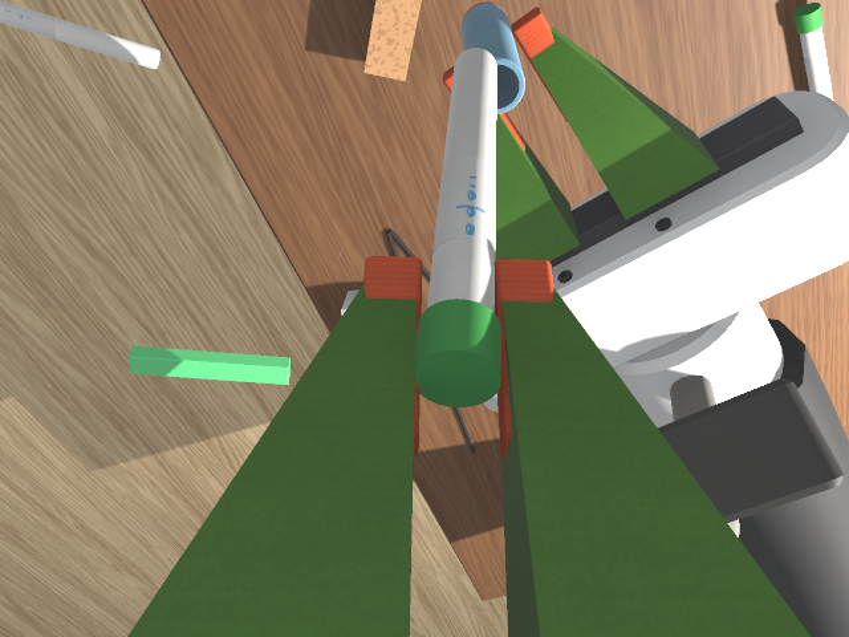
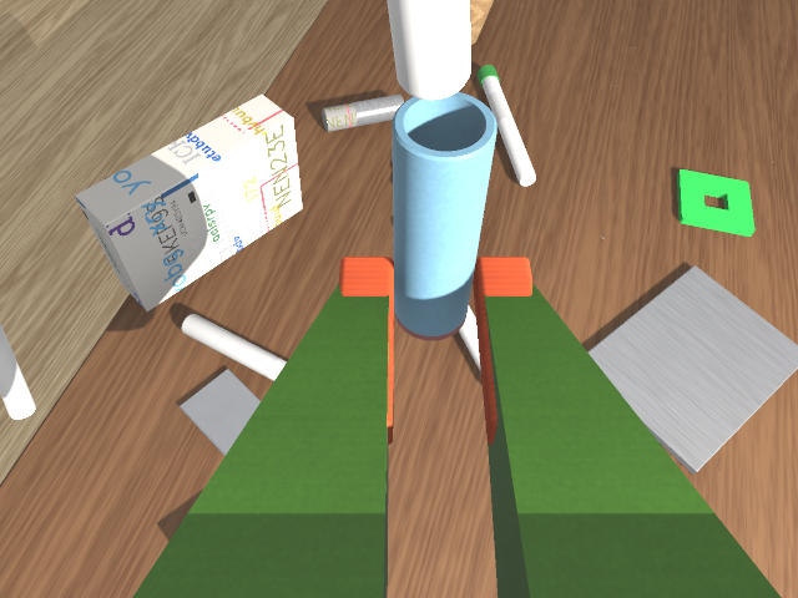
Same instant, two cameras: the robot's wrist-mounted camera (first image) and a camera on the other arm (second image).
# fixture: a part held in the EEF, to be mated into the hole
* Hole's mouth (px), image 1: (496, 87)
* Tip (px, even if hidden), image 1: (475, 67)
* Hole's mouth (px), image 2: (444, 122)
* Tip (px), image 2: (434, 77)
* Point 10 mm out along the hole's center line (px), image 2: (449, 58)
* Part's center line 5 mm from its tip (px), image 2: (431, 47)
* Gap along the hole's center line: 1.3 mm
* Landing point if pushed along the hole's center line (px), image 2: (433, 85)
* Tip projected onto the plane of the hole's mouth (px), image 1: (475, 65)
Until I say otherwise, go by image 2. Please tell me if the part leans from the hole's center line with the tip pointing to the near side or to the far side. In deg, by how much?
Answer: 2 deg to the far side
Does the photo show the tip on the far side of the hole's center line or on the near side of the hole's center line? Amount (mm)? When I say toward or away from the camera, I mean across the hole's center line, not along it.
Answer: 7.7 mm to the far side
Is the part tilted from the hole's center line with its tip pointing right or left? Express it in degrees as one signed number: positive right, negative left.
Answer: 6
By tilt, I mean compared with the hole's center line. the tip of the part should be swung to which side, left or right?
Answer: left
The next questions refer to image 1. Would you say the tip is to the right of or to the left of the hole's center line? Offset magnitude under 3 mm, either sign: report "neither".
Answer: Left
